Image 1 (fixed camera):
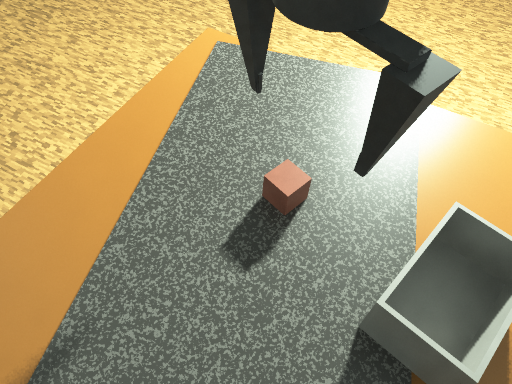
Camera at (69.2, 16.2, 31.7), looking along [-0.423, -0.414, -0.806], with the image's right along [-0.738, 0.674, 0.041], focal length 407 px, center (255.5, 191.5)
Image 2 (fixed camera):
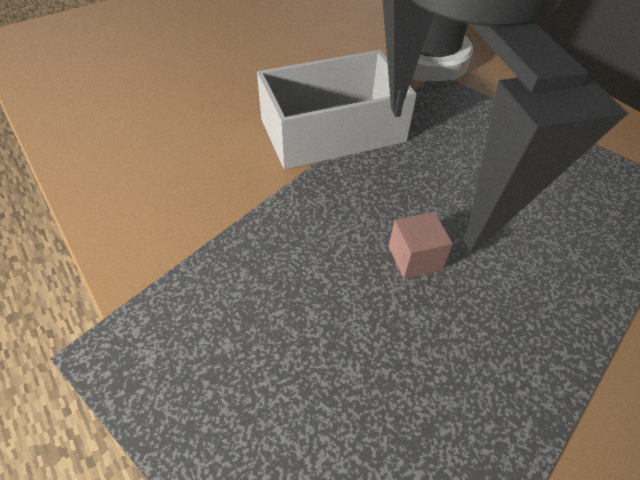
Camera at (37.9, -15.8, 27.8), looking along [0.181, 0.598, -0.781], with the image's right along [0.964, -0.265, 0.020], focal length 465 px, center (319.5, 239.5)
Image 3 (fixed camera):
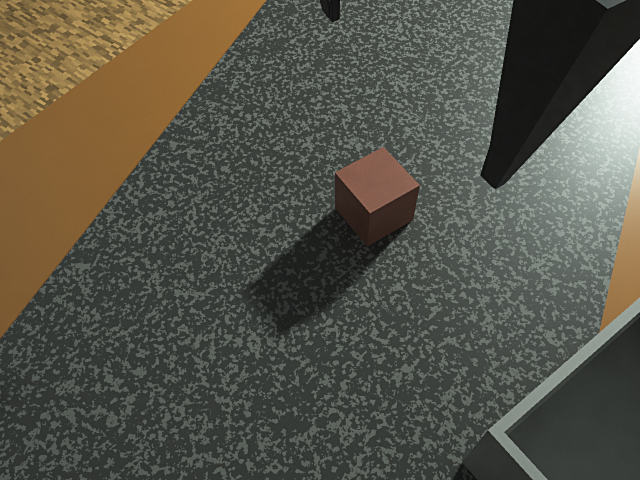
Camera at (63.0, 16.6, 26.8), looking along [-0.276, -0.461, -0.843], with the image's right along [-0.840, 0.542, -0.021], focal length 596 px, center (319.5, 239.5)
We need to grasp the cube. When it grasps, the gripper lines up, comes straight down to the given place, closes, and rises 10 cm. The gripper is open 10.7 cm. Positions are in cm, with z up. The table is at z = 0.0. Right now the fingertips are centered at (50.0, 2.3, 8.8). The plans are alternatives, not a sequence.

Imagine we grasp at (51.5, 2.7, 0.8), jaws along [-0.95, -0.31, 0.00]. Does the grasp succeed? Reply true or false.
true

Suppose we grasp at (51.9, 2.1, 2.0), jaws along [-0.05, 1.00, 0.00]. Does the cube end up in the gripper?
Yes

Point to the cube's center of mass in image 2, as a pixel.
(419, 245)
